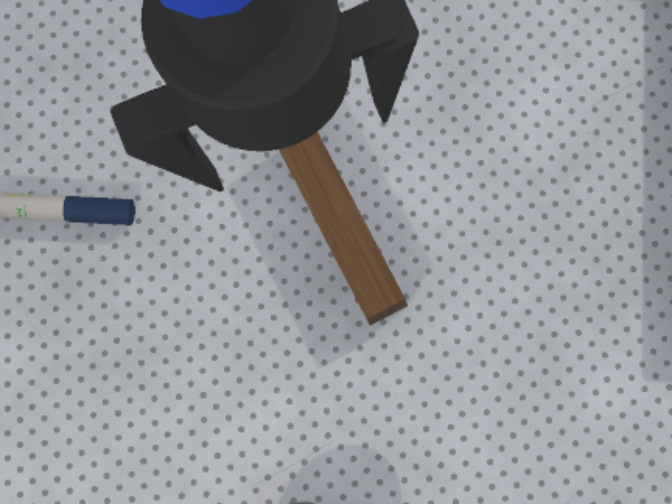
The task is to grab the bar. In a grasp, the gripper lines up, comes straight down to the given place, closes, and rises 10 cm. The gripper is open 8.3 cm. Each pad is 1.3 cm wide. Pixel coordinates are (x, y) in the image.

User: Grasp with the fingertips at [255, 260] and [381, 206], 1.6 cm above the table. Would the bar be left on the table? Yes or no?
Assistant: No
